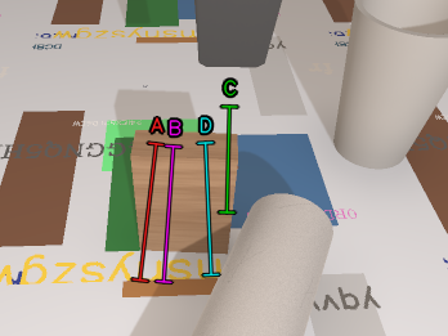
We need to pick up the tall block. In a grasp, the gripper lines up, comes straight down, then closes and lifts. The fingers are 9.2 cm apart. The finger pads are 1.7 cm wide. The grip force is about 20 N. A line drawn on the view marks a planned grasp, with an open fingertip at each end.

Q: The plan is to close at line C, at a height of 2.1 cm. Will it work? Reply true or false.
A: false
